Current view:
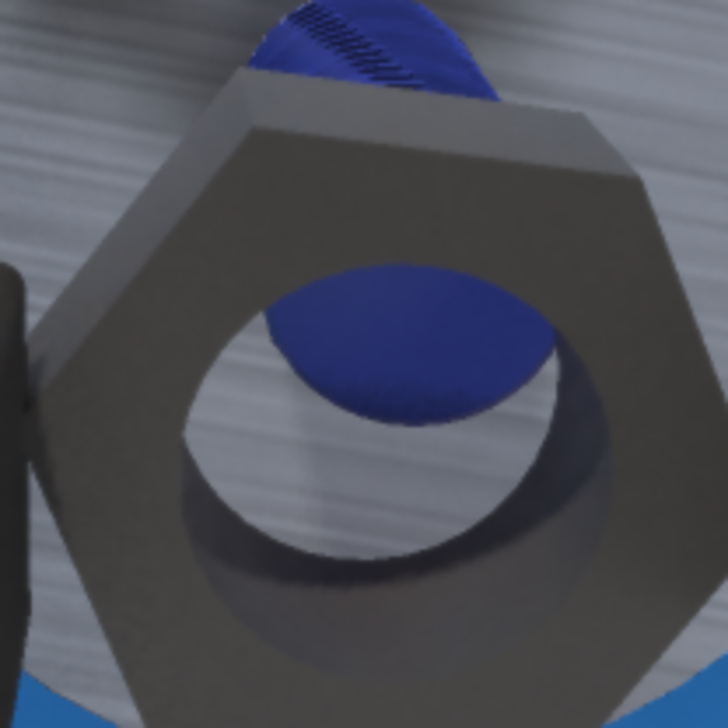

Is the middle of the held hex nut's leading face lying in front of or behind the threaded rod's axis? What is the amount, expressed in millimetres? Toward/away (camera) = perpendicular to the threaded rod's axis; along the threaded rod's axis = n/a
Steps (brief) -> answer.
Leading end at (366, 376), threaded rod at (419, 275)
Gap along the axis ≈ 14.5 mm
Pushed straight on, it lands at (348, 305)
Its miss has a component of 8.1 px away from the viewer
Scale that way ≈ 16.17 px/mm
Offset = 8.1 / 16.17 = 0.5 mm
Answer: behind, 0.5 mm
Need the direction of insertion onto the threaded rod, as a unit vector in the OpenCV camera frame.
[-0.01, -0.19, 0.98]
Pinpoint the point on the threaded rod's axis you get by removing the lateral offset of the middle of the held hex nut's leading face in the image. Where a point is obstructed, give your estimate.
(444, 343)
